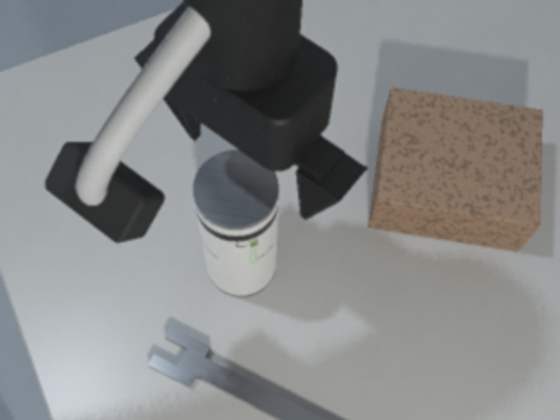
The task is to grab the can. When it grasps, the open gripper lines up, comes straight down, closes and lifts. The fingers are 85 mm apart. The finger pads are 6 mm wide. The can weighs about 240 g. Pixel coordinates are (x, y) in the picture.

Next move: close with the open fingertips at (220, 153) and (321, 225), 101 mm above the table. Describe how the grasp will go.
A finger catches its edge, and pushes it aside.
